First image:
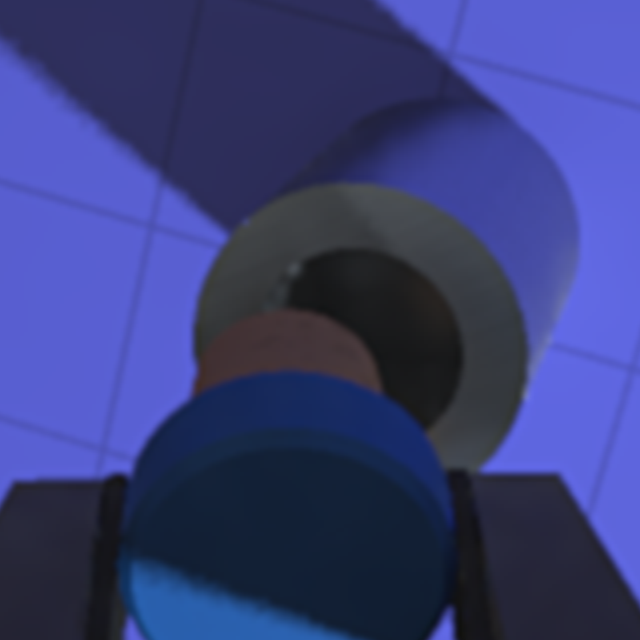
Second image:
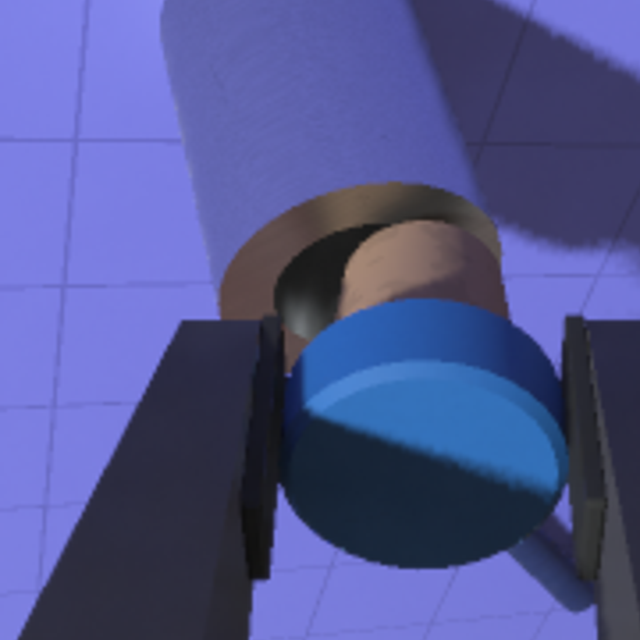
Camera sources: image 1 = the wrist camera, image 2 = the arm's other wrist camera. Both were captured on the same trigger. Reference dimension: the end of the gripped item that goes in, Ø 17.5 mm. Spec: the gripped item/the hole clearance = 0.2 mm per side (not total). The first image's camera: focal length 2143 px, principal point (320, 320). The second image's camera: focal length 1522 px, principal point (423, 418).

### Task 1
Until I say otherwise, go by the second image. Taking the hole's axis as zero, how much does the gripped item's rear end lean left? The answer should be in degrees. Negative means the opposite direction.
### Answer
11
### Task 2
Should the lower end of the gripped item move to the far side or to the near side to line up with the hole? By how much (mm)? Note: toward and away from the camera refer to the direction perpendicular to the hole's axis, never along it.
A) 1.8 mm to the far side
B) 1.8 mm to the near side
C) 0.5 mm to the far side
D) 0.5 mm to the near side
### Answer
A
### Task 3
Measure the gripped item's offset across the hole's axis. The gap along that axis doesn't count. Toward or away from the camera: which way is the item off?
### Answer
Toward the camera
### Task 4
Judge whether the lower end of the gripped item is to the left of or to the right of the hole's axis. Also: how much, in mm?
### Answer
Right, 5.7 mm
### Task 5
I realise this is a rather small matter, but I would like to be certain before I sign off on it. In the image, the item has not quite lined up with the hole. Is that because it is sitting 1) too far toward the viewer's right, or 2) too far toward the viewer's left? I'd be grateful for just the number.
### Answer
1
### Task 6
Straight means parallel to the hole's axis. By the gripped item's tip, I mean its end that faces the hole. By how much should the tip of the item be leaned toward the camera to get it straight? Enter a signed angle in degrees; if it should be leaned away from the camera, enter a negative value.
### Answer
15°
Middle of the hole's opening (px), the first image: (357, 351)
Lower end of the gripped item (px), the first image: (285, 392)
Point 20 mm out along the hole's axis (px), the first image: (303, 427)
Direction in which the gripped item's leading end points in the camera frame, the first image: [-0.02, -0.48, 0.88]
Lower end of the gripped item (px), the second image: (423, 286)
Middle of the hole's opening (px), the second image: (362, 286)
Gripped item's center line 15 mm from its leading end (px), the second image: (423, 389)
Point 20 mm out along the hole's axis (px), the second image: (409, 449)
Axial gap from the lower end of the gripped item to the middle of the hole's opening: 3.7 mm
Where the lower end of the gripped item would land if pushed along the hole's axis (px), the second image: (414, 258)
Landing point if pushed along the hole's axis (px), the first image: (296, 379)
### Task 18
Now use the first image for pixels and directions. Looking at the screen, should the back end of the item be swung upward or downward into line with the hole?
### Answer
upward
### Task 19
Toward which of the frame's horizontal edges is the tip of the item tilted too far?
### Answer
Toward the top edge
